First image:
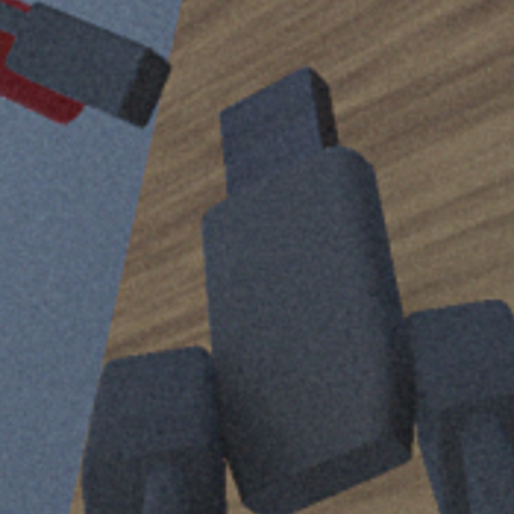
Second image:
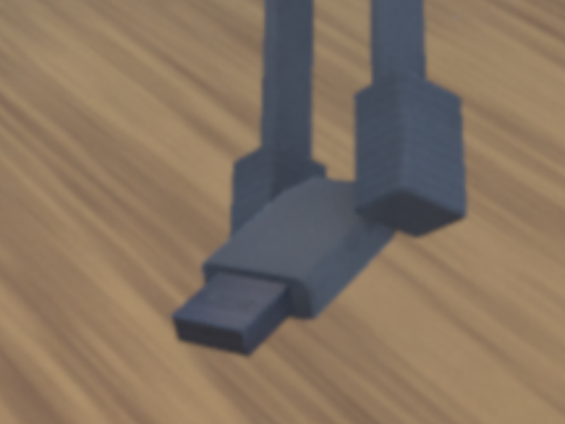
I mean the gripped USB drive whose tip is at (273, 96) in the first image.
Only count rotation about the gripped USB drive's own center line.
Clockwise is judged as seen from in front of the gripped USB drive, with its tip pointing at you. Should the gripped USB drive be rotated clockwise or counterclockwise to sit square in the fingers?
counterclockwise
